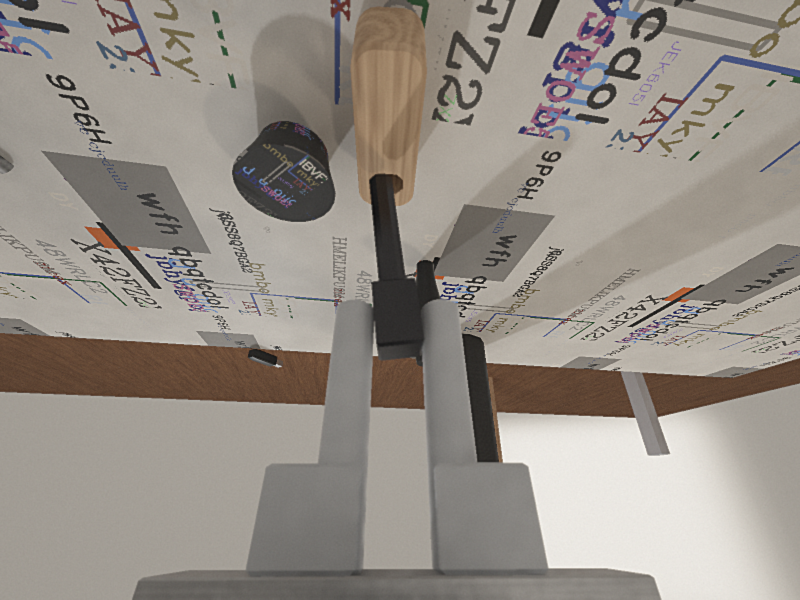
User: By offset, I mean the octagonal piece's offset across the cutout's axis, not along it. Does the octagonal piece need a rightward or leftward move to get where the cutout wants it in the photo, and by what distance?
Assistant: Rightward, 5 mm

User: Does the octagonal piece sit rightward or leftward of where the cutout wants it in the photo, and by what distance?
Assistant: Leftward, 5 mm

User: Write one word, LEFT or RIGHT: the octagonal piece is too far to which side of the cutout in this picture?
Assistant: LEFT

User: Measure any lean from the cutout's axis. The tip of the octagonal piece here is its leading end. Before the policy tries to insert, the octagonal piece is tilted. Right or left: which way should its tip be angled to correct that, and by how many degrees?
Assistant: Right, 6.7 degrees

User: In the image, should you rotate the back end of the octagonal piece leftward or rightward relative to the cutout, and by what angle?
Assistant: Leftward, 6.7°

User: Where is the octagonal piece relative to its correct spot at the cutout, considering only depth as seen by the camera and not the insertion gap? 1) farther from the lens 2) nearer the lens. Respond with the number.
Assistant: 2
